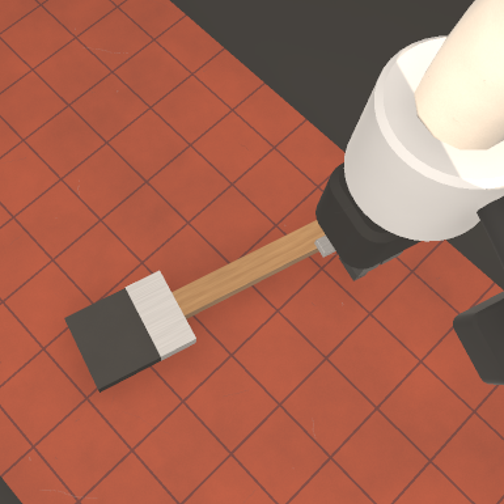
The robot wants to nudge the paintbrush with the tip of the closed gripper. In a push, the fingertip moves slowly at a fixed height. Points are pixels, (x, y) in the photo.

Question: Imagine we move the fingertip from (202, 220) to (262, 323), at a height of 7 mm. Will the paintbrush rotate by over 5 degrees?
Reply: Yes
